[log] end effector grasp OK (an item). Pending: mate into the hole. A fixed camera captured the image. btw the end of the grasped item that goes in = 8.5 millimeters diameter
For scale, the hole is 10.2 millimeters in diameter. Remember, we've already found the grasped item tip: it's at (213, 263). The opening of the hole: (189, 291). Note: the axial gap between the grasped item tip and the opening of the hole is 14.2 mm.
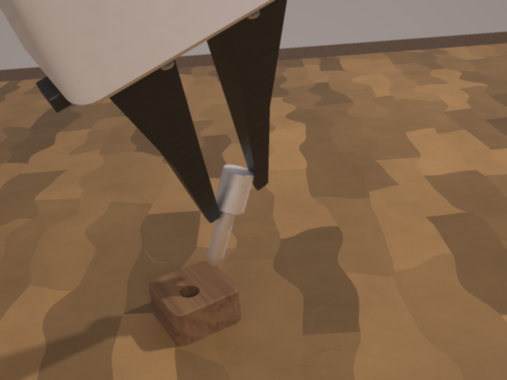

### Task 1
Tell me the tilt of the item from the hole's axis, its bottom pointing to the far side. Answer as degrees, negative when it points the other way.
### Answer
-6
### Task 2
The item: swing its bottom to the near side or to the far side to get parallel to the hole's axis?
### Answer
Far side
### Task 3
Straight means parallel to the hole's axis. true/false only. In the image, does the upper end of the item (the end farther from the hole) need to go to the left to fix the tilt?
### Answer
true
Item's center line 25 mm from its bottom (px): (225, 218)
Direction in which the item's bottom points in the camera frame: [-0.27, 0.93, 0.27]
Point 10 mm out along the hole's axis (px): (187, 275)
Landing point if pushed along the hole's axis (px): (215, 287)
